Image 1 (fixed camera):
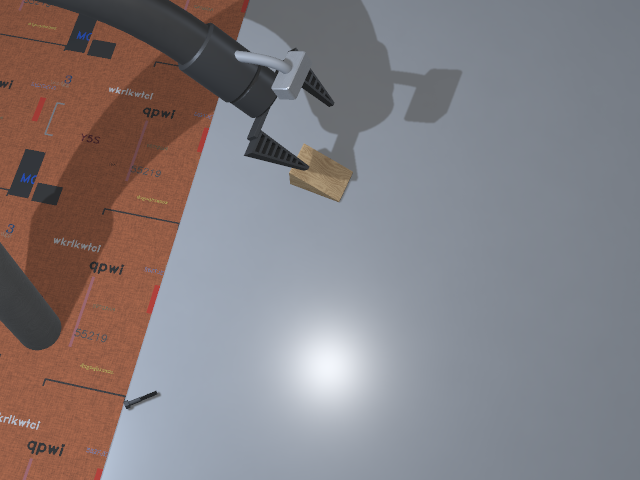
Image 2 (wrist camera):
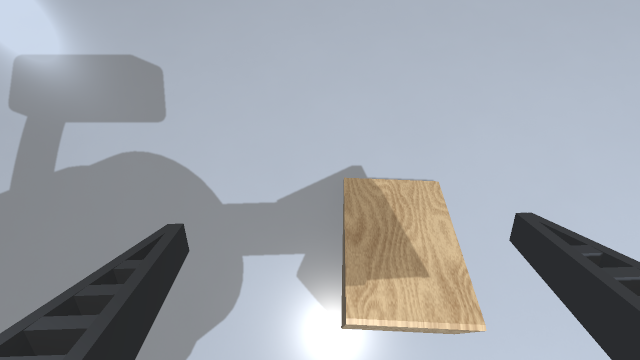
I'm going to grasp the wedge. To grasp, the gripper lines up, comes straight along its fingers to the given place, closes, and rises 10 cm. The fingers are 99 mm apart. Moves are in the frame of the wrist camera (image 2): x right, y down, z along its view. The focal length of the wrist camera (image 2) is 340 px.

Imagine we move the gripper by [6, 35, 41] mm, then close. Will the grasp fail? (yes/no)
no
